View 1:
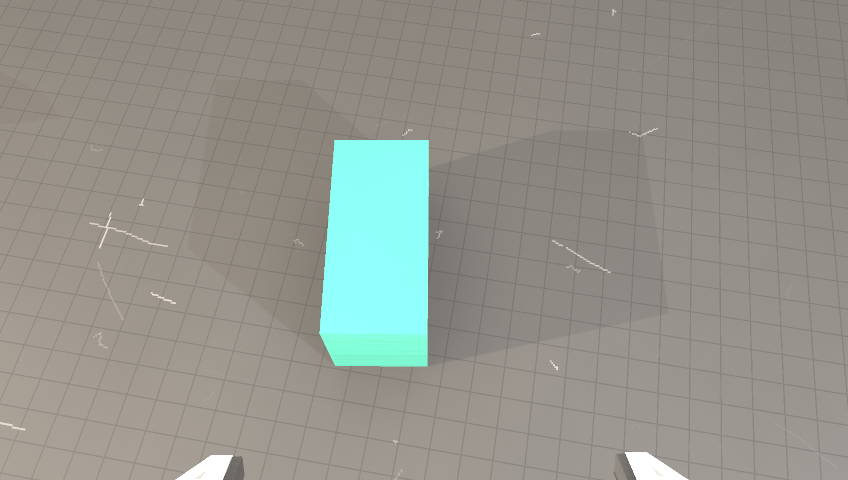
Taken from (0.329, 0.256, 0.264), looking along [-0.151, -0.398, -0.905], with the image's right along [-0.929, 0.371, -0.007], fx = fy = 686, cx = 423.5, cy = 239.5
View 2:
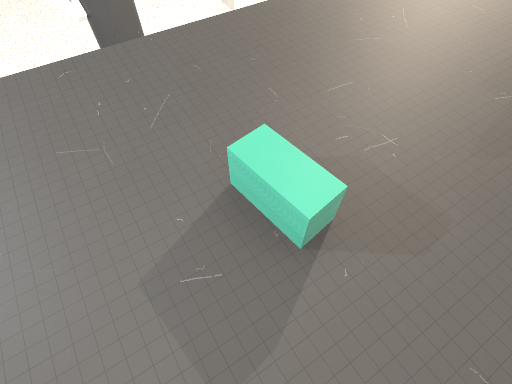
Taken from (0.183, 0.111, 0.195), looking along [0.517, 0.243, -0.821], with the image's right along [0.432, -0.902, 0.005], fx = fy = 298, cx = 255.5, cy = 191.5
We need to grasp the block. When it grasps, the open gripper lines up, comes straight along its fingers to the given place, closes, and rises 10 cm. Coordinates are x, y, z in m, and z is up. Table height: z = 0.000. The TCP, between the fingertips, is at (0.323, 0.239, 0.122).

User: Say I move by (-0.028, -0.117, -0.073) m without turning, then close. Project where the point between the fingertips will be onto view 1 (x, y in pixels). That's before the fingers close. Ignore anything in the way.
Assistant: (381, 150)

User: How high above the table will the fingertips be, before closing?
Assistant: 0.049 m

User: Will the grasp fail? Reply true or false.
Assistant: true
